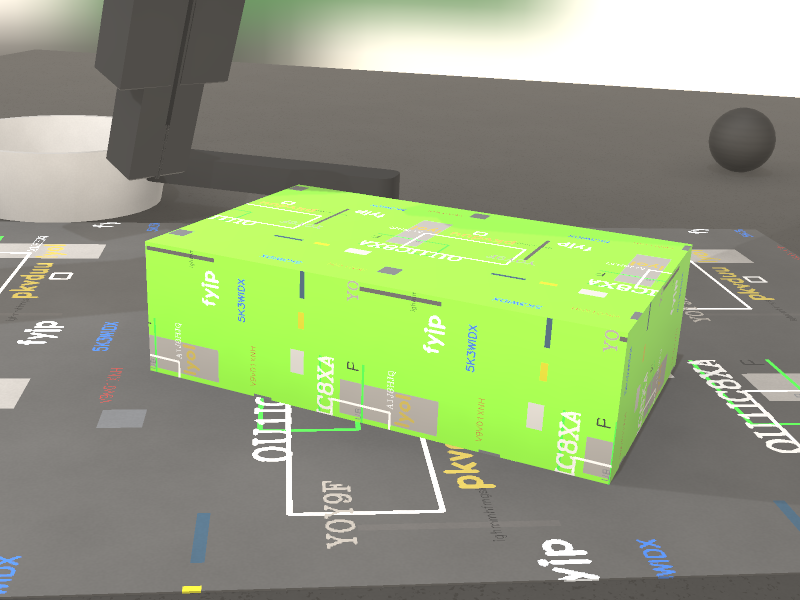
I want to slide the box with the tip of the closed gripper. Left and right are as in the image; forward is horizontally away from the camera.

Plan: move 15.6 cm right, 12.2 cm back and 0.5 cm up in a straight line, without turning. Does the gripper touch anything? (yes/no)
yes
